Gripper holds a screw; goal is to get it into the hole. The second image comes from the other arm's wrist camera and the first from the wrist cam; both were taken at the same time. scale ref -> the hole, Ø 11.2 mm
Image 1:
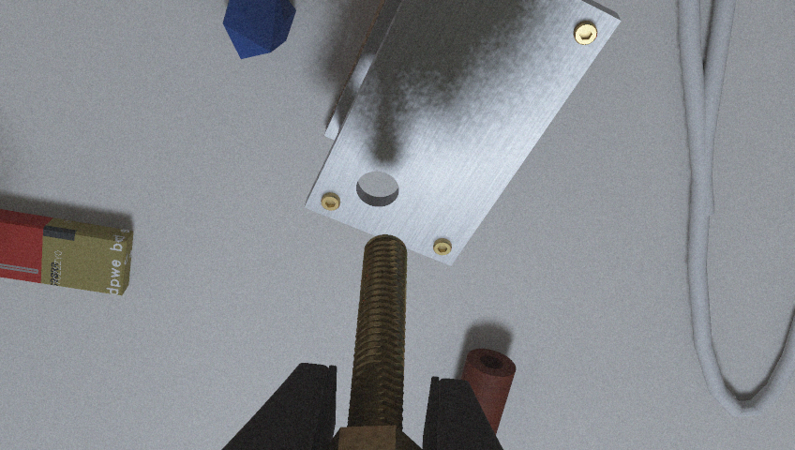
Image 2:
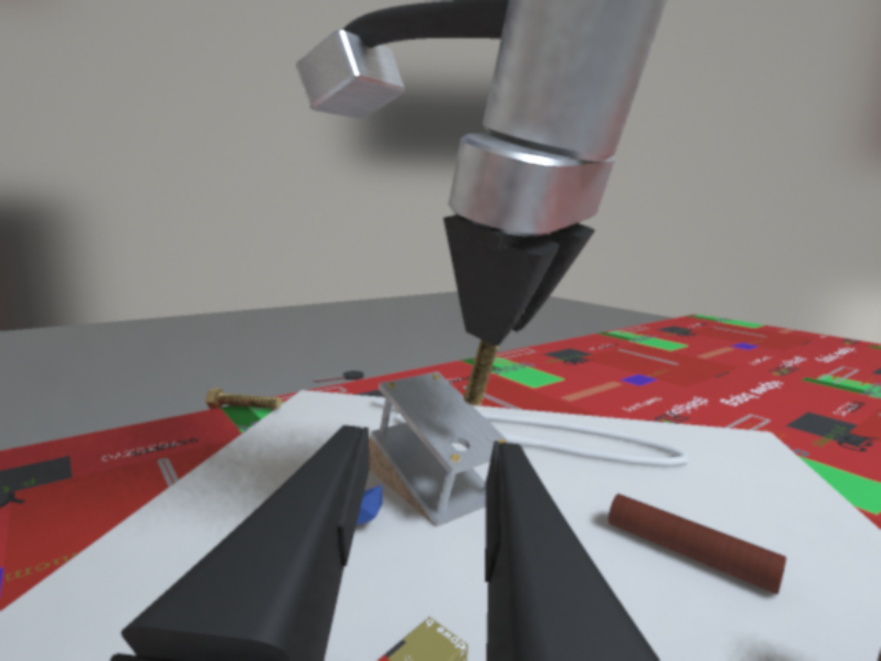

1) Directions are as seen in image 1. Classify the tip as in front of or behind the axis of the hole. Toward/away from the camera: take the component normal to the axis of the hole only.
in front
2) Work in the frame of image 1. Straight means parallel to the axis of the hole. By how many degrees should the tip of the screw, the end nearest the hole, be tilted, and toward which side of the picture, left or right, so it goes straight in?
2° to the right
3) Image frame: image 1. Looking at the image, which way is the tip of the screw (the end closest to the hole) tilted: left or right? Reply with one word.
left
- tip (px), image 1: [385, 250]
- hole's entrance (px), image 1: [377, 189]
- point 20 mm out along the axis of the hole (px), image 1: [370, 237]
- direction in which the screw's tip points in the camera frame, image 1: [0.03, -0.61, 0.79]
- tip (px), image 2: [472, 401]
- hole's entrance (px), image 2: [459, 443]
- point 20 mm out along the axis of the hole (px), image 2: [468, 414]
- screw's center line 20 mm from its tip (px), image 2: [481, 368]
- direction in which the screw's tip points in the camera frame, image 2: [-0.22, 0.88, 0.42]
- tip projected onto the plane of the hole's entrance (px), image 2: [461, 439]
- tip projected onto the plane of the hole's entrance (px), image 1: [392, 186]
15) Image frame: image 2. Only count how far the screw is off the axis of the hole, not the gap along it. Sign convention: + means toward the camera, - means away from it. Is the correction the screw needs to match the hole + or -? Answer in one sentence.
The correction is +.
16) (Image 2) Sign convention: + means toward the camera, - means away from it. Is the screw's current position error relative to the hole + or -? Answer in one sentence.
The error is -.
